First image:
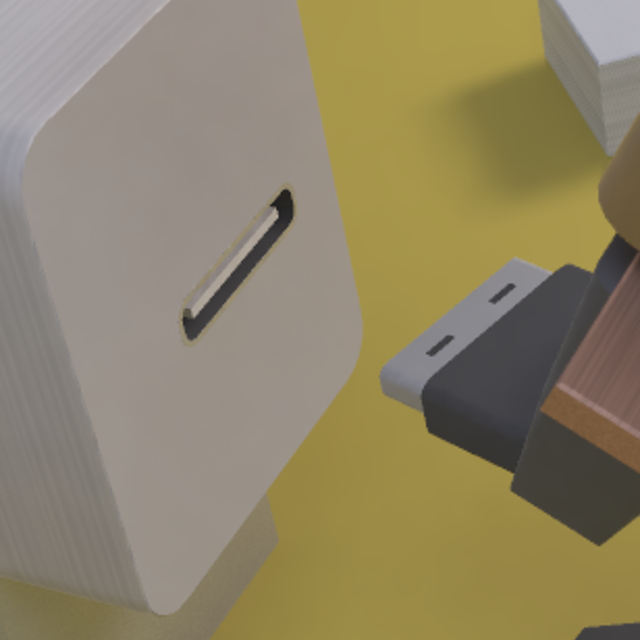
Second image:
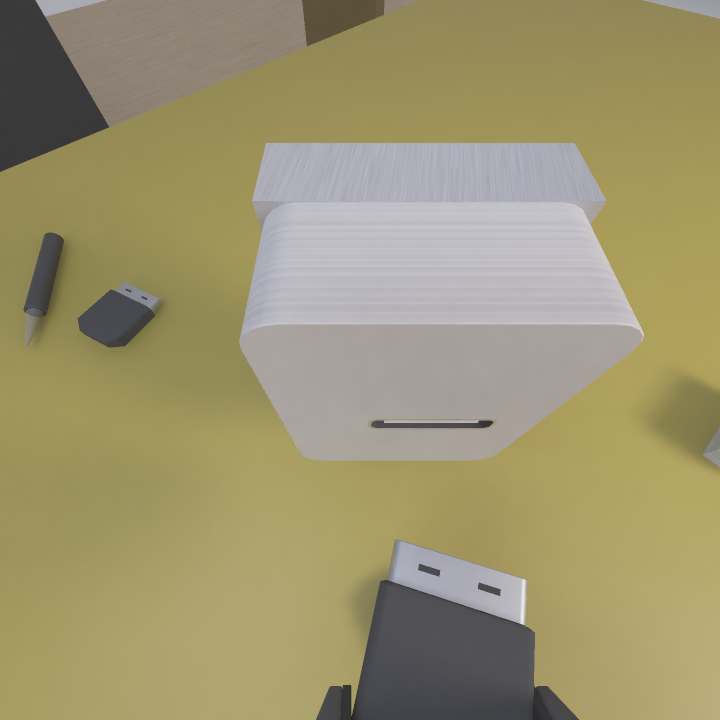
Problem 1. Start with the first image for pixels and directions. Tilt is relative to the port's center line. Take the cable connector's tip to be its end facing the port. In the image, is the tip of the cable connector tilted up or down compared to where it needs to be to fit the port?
up
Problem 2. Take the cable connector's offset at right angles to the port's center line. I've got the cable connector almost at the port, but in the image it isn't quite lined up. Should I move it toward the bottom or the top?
top
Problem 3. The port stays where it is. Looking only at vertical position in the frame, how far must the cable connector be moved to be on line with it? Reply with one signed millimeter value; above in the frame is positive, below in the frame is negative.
+3.5 mm
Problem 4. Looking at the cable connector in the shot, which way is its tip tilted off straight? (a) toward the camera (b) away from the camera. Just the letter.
b
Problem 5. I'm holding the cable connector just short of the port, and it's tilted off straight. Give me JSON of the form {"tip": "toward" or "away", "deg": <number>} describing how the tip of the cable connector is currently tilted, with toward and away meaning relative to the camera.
{"tip": "away", "deg": 11.5}
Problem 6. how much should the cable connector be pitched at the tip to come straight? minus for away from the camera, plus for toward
+11.5°
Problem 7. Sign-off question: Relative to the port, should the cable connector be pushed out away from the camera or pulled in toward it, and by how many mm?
In toward the camera, 10.6 mm
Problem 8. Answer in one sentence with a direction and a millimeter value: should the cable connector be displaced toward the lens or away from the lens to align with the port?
It should be displaced 10.6 mm toward the lens.
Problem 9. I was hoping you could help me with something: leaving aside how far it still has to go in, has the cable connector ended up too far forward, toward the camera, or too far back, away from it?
back
